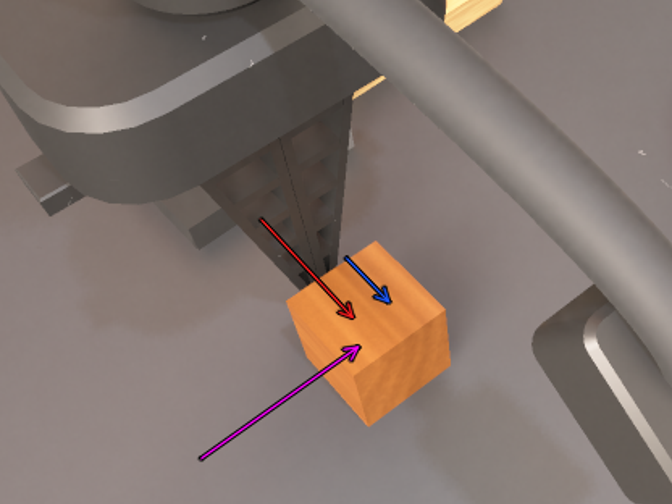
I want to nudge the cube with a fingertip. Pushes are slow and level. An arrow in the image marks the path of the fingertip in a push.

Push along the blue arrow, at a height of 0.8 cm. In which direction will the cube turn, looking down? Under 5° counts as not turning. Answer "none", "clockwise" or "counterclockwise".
clockwise
